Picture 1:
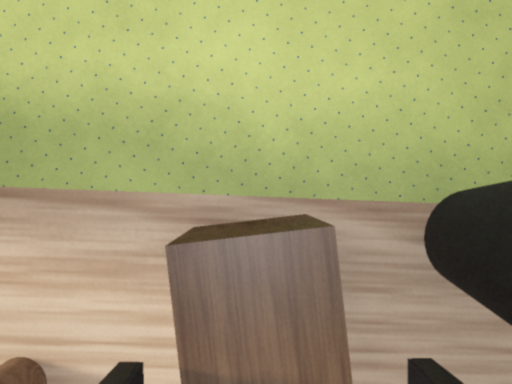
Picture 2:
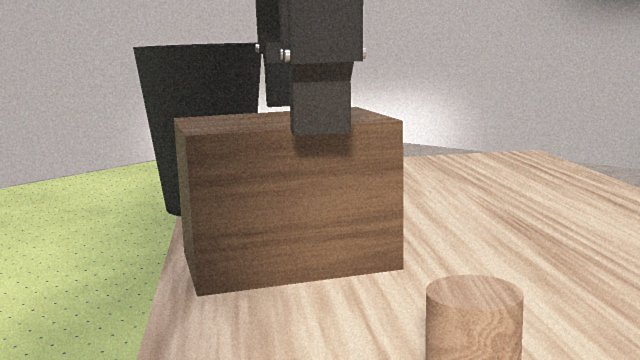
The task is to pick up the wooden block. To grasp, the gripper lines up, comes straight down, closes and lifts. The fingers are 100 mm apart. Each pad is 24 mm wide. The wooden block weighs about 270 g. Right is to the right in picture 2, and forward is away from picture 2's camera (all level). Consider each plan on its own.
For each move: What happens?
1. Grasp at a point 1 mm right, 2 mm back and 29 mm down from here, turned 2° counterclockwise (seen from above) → It's held firmly, and lifts cleanly.
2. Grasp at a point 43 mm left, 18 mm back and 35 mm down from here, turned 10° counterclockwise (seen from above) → It's held firmly, and lifts cleanly.
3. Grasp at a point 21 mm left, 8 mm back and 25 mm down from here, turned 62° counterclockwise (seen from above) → A finger hits the wooden block on the way in.
